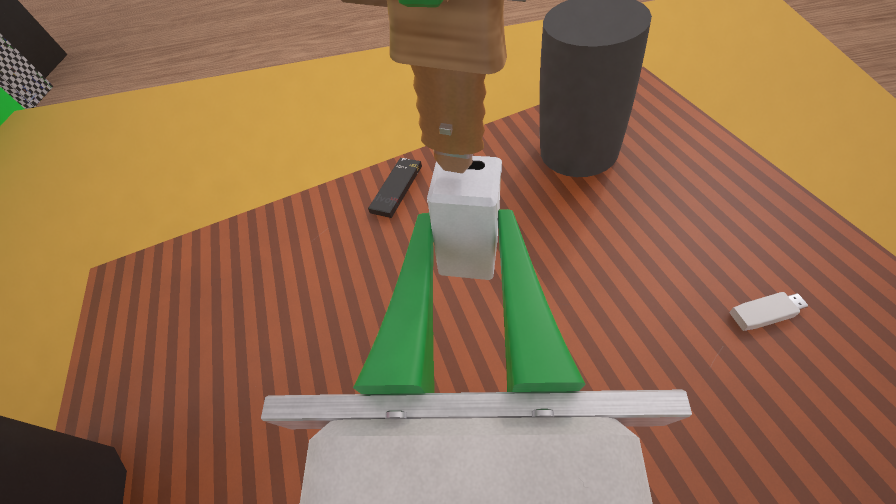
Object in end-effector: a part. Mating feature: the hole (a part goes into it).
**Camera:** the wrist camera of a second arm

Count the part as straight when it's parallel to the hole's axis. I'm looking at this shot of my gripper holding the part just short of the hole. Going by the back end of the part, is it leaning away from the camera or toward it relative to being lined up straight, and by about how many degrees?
Toward the camera, 7°

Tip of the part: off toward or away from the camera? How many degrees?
Away, 7°

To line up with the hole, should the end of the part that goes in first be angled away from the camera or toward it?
toward

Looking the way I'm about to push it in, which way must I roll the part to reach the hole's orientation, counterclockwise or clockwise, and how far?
Counterclockwise, 6°.

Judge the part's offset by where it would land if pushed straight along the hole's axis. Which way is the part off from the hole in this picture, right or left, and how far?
Left, 3 mm

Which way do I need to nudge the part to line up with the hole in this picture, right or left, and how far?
Right, 3 mm

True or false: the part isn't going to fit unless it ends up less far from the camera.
False

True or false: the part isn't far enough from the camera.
True

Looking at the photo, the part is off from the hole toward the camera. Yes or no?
Yes
